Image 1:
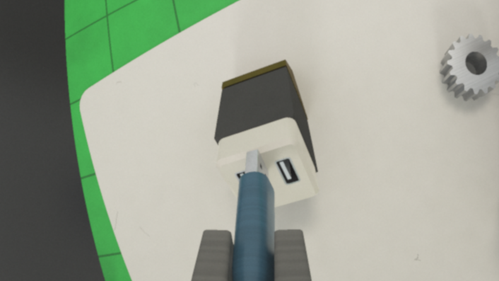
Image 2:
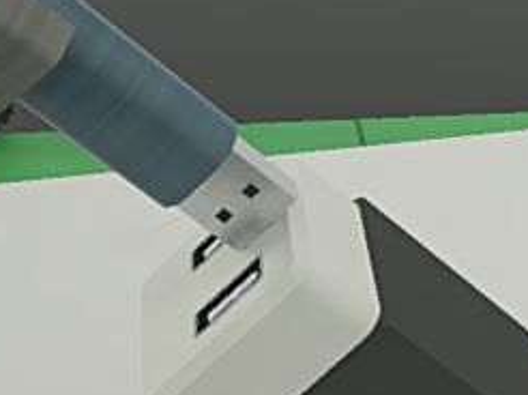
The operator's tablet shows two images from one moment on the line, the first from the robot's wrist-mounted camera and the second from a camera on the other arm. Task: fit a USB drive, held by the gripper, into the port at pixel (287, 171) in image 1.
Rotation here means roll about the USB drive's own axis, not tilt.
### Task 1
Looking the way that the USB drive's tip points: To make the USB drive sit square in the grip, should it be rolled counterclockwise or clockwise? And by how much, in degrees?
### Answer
16.8 degrees clockwise
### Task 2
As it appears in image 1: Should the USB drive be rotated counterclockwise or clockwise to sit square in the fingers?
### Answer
clockwise
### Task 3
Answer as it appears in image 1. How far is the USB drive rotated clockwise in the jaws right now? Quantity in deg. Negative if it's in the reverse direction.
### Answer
-16.8
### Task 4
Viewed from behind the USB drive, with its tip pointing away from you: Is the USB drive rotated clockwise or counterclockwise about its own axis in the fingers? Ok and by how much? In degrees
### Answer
16.8 degrees counterclockwise
